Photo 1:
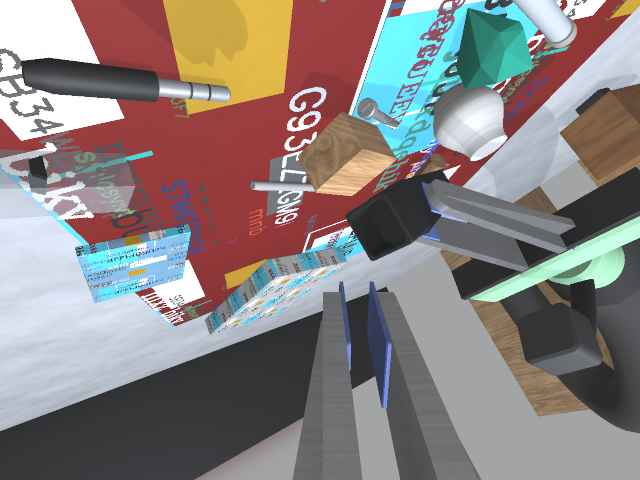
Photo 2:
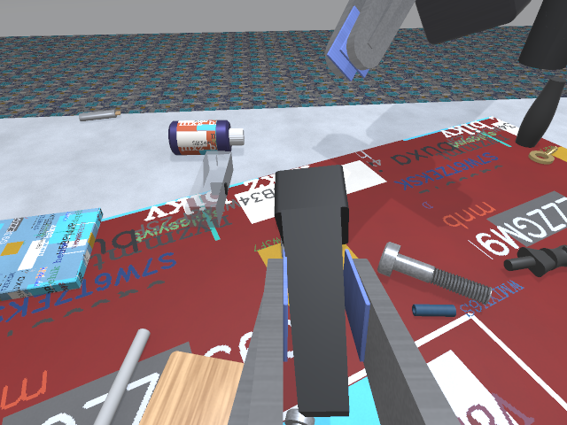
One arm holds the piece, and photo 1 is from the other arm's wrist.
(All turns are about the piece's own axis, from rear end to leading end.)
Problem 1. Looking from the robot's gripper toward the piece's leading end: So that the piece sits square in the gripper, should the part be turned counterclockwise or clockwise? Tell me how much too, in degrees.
Clockwise, 9°
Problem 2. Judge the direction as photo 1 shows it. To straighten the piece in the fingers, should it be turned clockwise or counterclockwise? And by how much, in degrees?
Counterclockwise, 9°
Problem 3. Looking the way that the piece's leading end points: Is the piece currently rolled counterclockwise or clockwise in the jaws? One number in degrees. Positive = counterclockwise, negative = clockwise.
9
